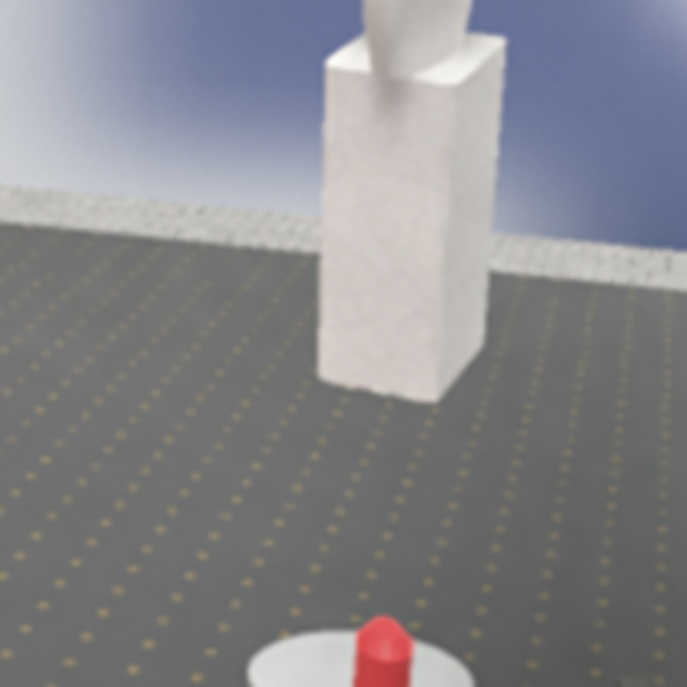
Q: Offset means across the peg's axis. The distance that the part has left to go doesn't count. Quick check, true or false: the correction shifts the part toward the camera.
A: True
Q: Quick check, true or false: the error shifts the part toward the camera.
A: False
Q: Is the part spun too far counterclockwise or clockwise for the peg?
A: Clockwise
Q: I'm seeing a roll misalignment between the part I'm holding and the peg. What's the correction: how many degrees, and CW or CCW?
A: 28° CCW
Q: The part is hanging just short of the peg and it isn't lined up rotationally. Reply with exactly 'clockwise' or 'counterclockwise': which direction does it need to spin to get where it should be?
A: counterclockwise
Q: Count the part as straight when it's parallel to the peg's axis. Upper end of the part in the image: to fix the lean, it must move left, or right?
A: right
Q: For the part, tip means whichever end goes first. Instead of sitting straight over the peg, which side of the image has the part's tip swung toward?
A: Right
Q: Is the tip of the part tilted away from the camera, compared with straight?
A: Yes
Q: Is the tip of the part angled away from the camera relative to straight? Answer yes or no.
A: yes
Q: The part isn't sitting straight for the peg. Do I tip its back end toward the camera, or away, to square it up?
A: Away
